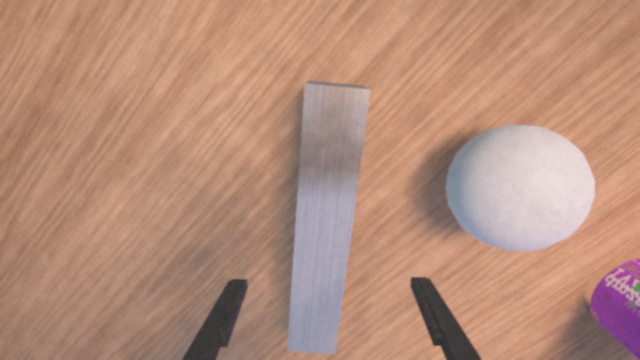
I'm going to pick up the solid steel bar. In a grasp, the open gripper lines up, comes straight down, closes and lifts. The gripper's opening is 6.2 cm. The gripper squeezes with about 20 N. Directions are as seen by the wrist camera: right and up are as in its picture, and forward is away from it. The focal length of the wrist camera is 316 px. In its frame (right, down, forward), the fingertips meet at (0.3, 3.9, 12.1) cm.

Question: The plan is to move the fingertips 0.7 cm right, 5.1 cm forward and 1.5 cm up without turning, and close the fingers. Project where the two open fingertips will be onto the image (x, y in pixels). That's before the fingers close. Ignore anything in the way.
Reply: (282, 225) and (396, 223)

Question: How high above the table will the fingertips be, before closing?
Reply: 0.8 cm

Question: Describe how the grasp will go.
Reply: It's held firmly, and lifts cleanly.

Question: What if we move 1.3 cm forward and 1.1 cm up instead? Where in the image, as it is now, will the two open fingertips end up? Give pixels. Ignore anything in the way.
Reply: (254, 246) and (401, 244)

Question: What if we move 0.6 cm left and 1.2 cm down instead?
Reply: (231, 314) and (394, 313)
